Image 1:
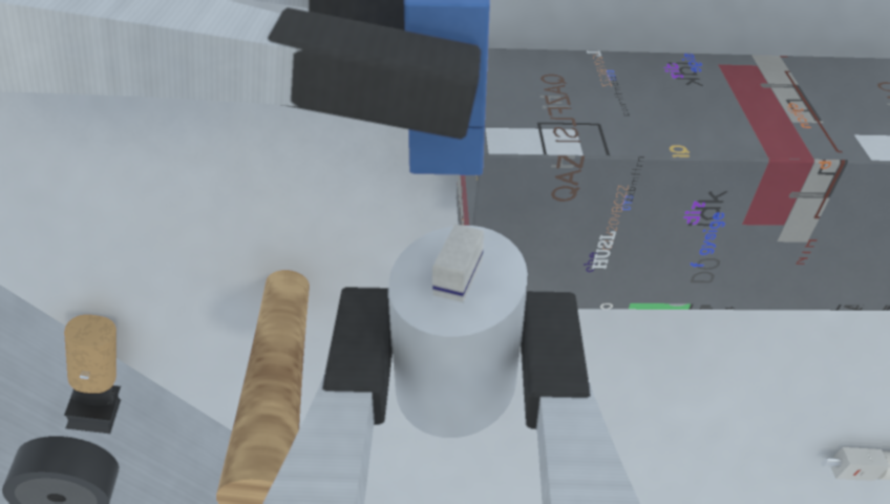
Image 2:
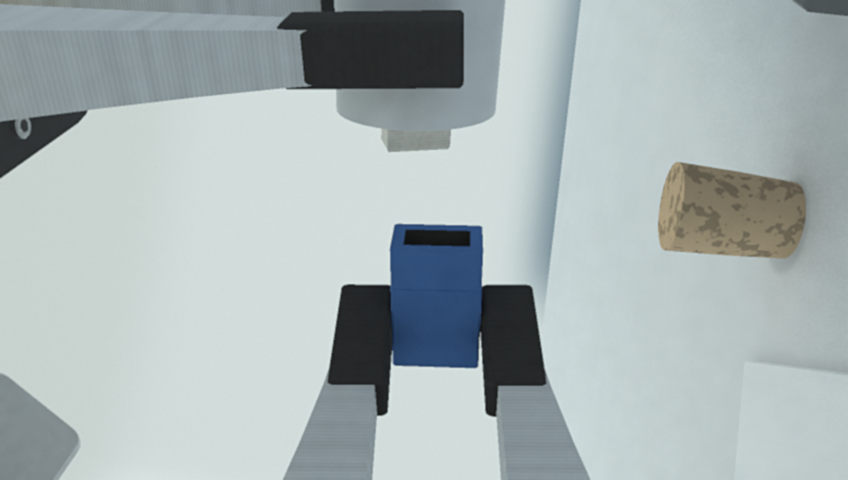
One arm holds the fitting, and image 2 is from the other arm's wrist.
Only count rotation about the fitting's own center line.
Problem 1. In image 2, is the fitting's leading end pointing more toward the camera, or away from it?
away

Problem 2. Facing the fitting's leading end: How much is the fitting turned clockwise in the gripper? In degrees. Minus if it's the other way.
17.2

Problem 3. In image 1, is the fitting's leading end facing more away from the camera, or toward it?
toward

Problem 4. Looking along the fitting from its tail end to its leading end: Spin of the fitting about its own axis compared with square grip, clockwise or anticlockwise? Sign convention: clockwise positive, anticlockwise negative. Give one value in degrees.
-17.2

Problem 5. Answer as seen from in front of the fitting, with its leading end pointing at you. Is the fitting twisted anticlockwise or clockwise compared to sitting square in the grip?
clockwise
